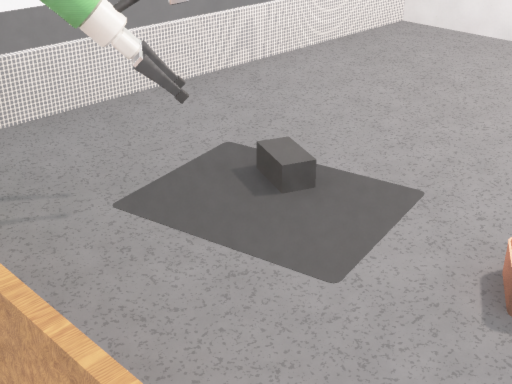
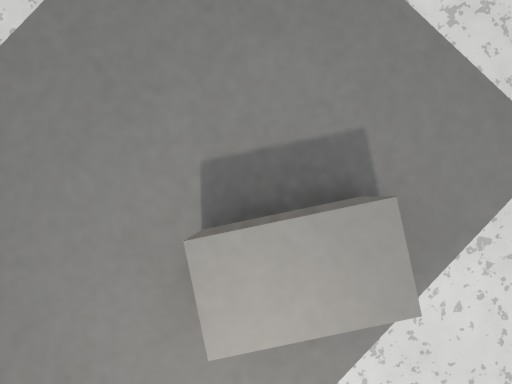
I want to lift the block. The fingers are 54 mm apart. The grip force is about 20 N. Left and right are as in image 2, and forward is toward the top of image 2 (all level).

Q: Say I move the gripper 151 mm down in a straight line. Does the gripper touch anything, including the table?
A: No.
